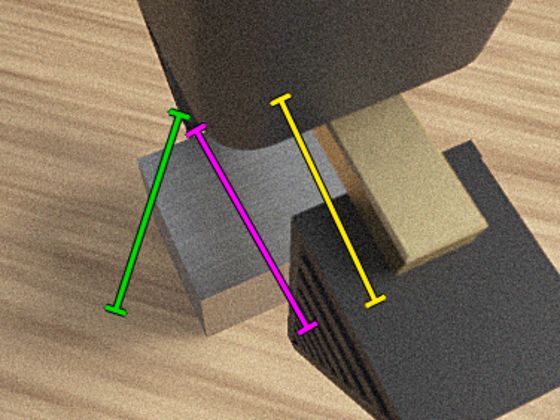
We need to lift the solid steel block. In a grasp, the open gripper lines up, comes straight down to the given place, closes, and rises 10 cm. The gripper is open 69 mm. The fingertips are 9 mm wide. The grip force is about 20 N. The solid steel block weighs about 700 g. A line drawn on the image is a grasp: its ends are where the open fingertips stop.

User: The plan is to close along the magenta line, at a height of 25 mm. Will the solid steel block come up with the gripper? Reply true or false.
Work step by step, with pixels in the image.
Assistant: Open fingertips: [196, 130] and [307, 328]
Way in: clear.
The fingers overlap it by 21 mm from their tips.
Width at the pads: 42 mm
Once gripped, the pads press on it head-on.
Weight: about 700 g
Center of mass: [248, 224], 1 mm horizontally from the middle of where it's gripped
The pads can hold that.
Answer: true
